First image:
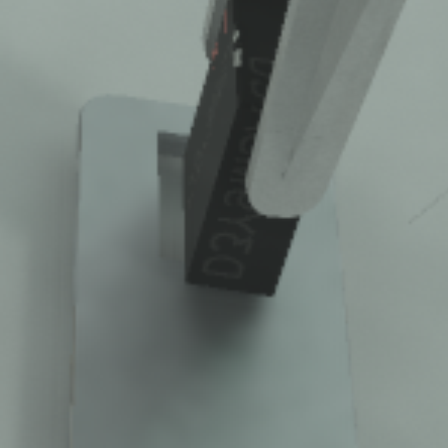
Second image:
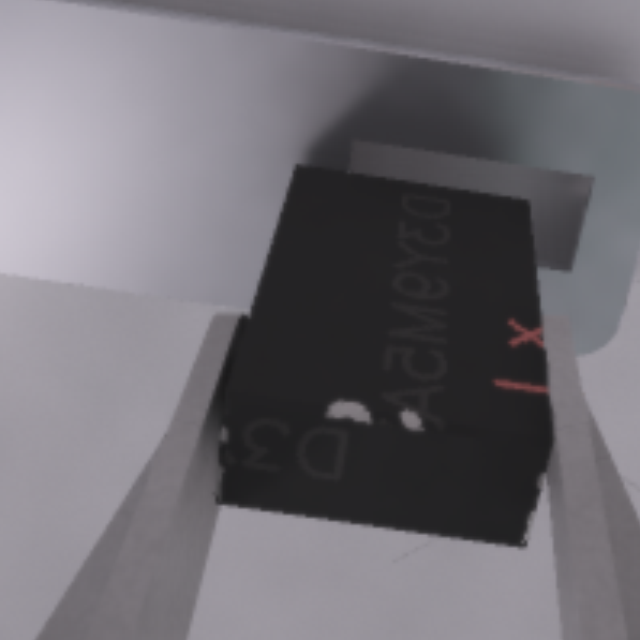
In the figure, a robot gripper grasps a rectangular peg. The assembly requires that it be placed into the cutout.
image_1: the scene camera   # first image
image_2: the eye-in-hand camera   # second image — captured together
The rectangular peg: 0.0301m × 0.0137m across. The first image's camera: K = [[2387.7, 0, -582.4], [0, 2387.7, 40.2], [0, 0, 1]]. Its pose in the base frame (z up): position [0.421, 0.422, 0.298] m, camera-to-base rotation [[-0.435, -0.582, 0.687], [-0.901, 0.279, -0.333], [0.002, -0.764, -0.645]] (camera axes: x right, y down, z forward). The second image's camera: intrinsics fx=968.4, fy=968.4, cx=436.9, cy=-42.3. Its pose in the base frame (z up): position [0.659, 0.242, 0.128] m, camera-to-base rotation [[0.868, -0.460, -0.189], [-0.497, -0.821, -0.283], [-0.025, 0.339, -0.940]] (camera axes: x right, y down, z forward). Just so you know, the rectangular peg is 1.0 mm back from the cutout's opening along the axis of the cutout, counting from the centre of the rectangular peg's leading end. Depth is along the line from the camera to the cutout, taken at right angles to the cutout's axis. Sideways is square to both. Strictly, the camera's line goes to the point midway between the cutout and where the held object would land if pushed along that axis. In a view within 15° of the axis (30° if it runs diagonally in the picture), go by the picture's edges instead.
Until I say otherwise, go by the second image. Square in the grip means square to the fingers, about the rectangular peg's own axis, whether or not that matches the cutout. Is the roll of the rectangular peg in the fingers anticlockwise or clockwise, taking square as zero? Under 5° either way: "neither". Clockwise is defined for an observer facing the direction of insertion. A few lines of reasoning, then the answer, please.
Across its leading end, its midline runs from (295,207) to (514,240)
Square in the fingers, that would run from (295,223) to (516,224)
So it's rolled about 10° clockwise
Answer: clockwise
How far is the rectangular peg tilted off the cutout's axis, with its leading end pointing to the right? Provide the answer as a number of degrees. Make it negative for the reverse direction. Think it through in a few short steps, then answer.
Leading end at (405,223)
30 mm back along its center line: (387,400)
If it were straight, that would be at (388,401)
The difference has a component of 1.0 px to the left
At about 9.91 px/mm, that's 1.0 / 9.91 = 0.1 mm
Its rear end leans asin(0.1 / 30) = 0° that way
Answer: 0
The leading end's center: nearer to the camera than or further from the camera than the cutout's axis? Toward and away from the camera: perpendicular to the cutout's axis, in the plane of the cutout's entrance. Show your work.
The second image: leading end at (405,223), cutout at (464,207)
The first image: leading end at (226,228), cutout at (204,199)
Let g be the gap along the axis, d the offset away from the second image's camera, and s the offset to the right in the second image
s ≈ -7.6 mm
In the second image it looks 2.1 mm out along the axis: 0.56 g + 0.83 d + 0.04 s = 2.1
In the first image it looks 4.5 mm across the axis (right is positive): 0.95 d - 0.31 s = 4.5
Solving: g = 0.9 mm, d = 2.3 mm
Answer: further
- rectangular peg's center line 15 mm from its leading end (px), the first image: (246,161)
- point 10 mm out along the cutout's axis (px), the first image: (217,155)
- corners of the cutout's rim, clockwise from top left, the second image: (352,139), (595,176), (571,272), (338,237)
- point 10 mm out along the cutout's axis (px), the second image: (464,255)
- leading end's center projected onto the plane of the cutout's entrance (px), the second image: (405,219)
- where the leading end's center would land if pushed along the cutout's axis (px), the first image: (224,232)
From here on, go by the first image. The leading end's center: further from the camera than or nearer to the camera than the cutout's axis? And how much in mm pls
6.5 mm nearer
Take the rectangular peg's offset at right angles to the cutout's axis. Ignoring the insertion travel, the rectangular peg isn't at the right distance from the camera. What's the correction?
Move it farther from the camera.
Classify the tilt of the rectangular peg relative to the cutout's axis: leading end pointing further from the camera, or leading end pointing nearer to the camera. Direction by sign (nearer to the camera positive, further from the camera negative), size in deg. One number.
0
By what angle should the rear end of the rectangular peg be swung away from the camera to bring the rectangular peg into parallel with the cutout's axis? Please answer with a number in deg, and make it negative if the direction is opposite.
0
